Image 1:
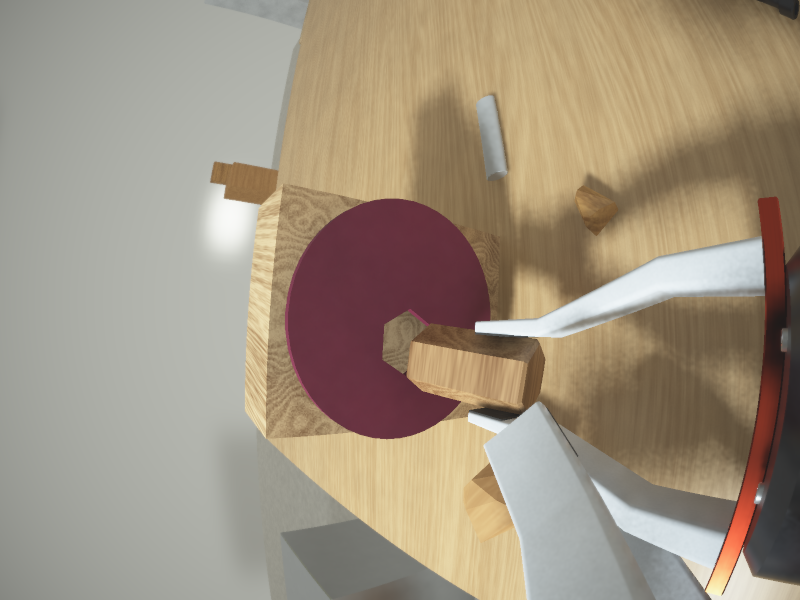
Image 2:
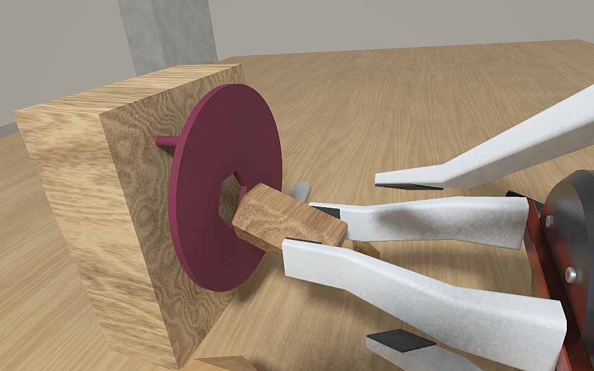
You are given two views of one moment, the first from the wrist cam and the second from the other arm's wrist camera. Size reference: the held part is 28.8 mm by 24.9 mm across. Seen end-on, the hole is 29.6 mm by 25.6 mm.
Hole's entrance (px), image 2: (233,199)
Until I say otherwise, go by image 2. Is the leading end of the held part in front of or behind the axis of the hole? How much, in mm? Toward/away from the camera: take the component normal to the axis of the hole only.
3.7 mm in front
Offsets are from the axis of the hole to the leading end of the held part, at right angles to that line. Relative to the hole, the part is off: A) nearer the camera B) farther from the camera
A
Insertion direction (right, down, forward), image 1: [-0.56, 0.01, 0.83]
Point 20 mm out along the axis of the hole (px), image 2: (269,203)
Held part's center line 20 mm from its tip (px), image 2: (282,226)
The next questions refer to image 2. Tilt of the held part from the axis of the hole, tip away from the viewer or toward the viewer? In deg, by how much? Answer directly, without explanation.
6° toward
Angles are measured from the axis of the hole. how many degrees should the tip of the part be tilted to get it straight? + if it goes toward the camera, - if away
-6°
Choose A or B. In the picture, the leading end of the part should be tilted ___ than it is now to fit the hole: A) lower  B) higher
A
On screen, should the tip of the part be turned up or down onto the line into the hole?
down
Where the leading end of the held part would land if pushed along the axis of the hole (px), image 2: (228,206)
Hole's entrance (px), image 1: (408,342)
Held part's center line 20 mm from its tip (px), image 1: (466,365)
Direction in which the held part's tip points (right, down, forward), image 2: [-0.88, -0.40, 0.25]
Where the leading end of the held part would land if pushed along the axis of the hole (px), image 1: (410,354)
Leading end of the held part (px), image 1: (424,357)
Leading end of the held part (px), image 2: (247,208)
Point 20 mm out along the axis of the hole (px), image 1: (437,346)
